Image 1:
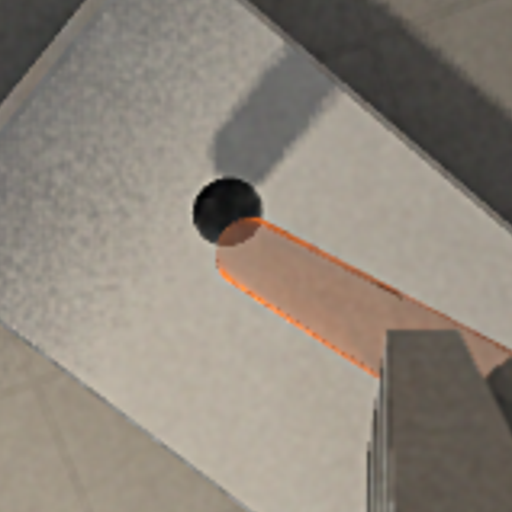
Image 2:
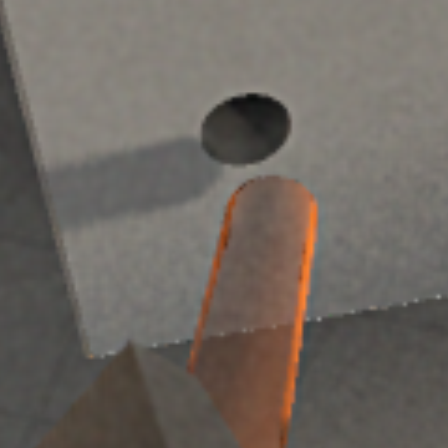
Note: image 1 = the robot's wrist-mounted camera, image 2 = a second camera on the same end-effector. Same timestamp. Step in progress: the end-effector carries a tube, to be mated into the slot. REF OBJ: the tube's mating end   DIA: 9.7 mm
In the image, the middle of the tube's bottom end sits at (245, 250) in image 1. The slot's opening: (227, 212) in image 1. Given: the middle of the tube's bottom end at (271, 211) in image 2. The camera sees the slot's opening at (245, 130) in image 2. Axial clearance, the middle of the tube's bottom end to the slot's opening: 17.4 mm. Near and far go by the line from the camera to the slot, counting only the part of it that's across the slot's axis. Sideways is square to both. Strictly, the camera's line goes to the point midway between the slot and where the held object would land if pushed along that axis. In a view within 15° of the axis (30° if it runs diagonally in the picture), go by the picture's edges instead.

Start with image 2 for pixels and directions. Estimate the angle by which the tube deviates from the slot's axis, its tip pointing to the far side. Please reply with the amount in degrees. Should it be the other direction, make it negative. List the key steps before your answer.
Tip at (271, 211)
30 mm back along its center line: (246, 343)
If it were straight, that would be at (318, 397)
The difference has a component of 57.1 px to the near side
At about 7.26 px/mm, that's 57.1 / 7.26 = 7.9 mm
Its rear end leans asin(7.9 / 30) = 15° that way, so its tip points to the far side
Final answer: 15
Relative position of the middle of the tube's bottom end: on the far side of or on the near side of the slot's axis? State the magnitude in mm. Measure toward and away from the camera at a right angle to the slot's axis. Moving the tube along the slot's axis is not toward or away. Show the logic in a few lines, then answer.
Image 2: tip at (271, 211), slot at (245, 130)
Image 1: tip at (245, 250), slot at (227, 212)
Let g be the gap along the axis, d the offset away from image 2's camera, and s the offset to the right in image 2
s ≈ 0.7 mm
In image 2 it looks 9.6 mm out along the axis: 0.59 g + 0.81 d = 9.6
In image 1 it looks 5.7 mm out along the axis: 0.27 g - 0.86 d + 0.44 s = 5.7
Solving: g = 17.4 mm, d = -0.8 mm
Final answer: near side, 0.8 mm
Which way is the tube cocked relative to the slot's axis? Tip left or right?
right
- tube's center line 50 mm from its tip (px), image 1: (459, 376)
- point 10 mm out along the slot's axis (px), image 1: (236, 229)
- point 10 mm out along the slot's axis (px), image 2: (257, 179)
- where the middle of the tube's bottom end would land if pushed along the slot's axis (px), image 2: (249, 123)
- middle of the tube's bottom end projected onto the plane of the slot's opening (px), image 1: (229, 219)
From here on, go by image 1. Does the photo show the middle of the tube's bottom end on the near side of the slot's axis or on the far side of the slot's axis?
far side
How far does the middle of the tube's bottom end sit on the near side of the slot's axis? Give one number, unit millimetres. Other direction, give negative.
-1.1
